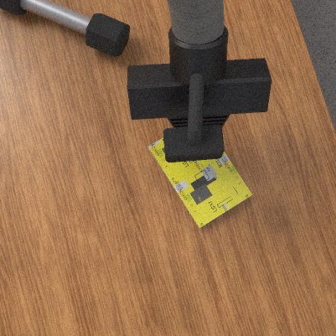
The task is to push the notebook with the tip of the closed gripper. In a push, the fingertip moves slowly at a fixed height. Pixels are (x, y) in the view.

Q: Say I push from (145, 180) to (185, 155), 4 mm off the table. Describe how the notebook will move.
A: It slides, and turns clockwise by about 30° (seen from above).
